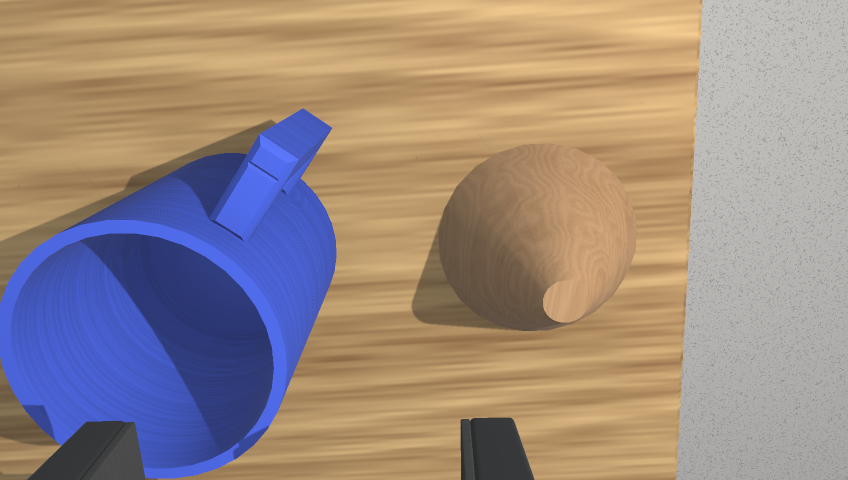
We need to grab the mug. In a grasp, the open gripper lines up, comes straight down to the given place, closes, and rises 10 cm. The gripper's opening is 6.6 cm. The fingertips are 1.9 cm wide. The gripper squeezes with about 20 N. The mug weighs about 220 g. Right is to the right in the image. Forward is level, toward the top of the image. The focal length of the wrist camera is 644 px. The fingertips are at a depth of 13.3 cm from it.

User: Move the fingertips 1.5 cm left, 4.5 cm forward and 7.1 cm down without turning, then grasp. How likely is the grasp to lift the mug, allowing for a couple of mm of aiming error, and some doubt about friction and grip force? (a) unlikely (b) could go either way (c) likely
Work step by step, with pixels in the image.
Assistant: Open fingertips: (176, 173) and (402, 169)
Their height above the table: 6.2 cm
Way in: a finger hits the mug at (130, 234).
Answer: a

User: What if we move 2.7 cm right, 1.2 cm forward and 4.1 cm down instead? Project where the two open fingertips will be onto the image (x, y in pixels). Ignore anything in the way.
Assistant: (306, 323) and (559, 320)

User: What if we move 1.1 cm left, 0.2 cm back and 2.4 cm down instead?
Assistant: (142, 403) and (412, 401)

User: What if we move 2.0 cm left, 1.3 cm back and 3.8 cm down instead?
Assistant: (136, 413) and (379, 410)
